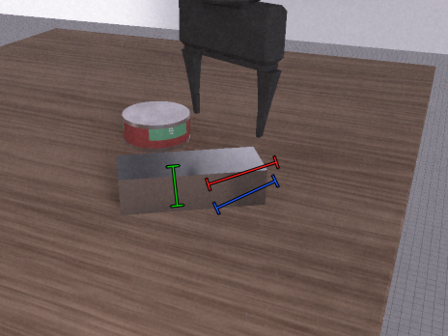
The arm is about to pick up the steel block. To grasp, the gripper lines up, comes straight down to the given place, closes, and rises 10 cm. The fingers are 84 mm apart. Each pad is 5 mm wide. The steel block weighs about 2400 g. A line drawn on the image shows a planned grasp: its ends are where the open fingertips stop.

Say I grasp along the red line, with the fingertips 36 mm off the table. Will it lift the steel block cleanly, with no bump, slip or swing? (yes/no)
no
